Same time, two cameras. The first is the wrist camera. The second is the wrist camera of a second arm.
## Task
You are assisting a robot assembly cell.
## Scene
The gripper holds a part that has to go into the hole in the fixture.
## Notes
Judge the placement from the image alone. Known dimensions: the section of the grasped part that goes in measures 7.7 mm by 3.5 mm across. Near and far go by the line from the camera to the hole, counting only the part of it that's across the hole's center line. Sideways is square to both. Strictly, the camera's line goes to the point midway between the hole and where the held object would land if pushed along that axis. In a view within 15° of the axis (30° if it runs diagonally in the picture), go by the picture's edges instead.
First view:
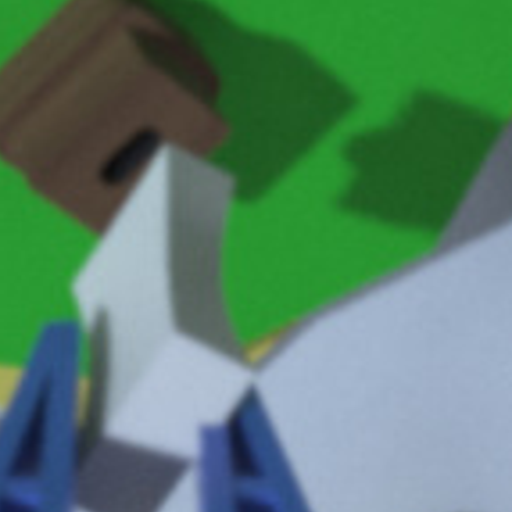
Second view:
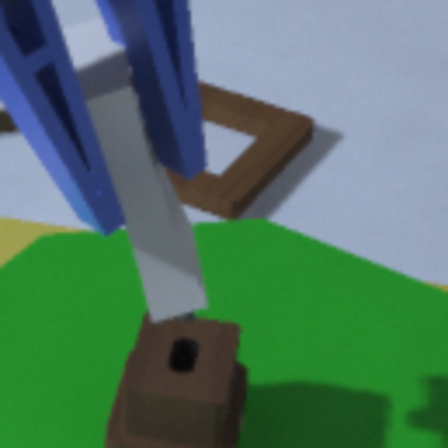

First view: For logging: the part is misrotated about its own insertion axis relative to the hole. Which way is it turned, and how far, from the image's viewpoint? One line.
counterclockwise 16 degrees

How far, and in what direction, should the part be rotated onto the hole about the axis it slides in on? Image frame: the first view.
16 degrees clockwise

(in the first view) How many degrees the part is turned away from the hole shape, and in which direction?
16° counterclockwise

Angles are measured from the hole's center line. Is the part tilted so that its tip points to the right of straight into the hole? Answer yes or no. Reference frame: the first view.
yes

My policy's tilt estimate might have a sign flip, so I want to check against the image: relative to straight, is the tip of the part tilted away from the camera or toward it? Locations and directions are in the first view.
The tip is tilted away from the camera.

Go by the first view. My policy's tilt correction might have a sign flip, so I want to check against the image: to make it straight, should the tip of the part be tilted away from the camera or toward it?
The tip should be tilted toward the camera.

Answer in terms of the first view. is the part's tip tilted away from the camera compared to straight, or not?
yes

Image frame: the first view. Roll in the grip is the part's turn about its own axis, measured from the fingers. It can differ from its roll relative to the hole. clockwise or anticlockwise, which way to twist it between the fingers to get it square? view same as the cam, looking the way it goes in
anticlockwise

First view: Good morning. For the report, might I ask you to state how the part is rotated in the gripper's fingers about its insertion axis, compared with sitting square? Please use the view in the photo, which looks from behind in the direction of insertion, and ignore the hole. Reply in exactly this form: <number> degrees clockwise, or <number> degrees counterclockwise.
31 degrees clockwise

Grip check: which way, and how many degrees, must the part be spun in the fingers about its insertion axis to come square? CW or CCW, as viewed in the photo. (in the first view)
CCW 31°
